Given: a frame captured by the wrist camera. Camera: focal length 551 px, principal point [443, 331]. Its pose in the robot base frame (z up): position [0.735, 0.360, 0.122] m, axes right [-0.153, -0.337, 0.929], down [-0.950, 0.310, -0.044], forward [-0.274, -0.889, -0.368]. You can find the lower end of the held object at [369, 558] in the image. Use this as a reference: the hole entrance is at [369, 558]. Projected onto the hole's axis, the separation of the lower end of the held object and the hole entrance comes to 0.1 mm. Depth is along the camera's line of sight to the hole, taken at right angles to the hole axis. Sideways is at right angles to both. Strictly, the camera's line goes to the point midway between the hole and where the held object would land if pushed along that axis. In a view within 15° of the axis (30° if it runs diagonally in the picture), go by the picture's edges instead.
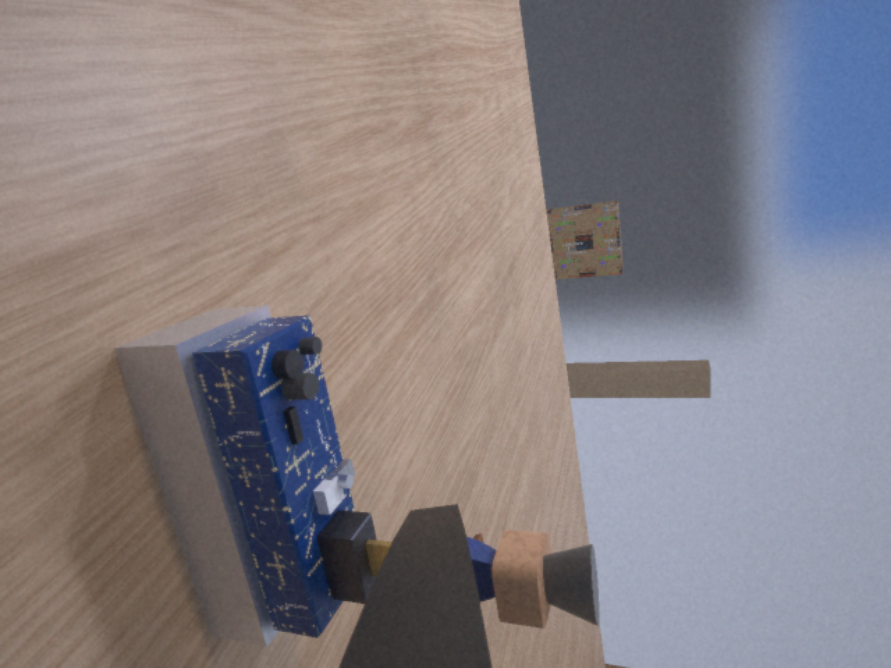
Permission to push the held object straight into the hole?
Yes. It's lined up and straight, so push it straight in.
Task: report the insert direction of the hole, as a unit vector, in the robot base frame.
[0.00, 0.00, -1.00]
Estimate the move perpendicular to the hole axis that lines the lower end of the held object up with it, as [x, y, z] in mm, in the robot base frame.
[0.0, 0.0, 0.0]
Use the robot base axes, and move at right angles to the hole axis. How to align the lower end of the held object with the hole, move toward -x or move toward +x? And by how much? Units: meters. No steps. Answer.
0.0000 m
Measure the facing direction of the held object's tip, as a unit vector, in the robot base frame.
[0.00, 0.00, -1.00]
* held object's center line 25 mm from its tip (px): [457, 568]
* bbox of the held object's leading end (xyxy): [364, 540, 374, 575]
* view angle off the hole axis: 62°
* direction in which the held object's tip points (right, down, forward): [-0.93, 0.04, 0.37]
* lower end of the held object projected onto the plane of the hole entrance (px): [369, 558]
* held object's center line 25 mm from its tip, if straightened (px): [457, 568]
